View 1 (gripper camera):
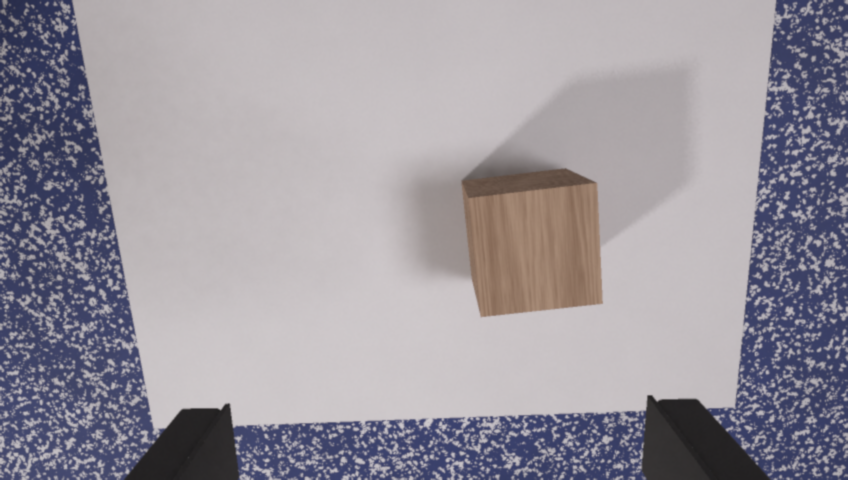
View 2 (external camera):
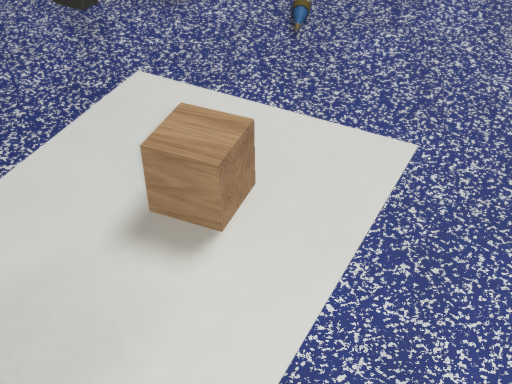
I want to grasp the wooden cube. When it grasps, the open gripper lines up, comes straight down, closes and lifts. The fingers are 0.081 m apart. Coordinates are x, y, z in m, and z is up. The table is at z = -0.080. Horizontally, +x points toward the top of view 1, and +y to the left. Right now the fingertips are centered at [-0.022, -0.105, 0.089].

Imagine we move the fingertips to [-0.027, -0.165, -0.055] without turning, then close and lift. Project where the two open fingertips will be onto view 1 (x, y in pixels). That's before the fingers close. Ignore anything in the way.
[477, 263] and [655, 259]

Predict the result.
A finger hits the wooden cube on the way in.

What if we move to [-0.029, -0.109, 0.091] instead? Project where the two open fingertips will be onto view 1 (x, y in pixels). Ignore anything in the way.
[256, 478] and [664, 471]

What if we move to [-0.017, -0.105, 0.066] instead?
[267, 365] and [608, 358]

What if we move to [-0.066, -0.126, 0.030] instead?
[376, 452] and [626, 447]
